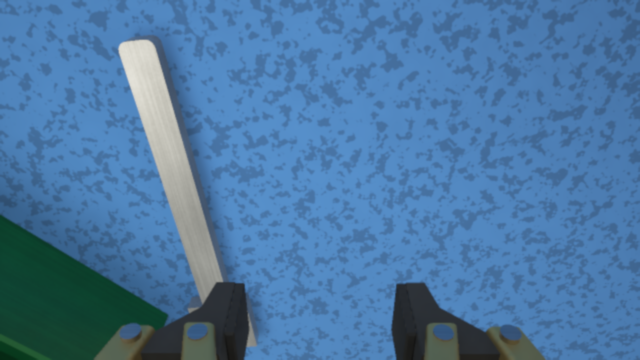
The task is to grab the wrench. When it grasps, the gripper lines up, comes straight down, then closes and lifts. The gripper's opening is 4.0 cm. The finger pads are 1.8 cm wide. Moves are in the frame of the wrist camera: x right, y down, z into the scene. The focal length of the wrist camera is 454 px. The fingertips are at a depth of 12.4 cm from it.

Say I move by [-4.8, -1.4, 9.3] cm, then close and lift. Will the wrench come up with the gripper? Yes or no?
No

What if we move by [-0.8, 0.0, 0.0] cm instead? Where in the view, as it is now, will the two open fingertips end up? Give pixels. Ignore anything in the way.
[217, 307] and [363, 307]

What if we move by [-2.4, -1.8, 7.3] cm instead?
[217, 218] and [309, 218]
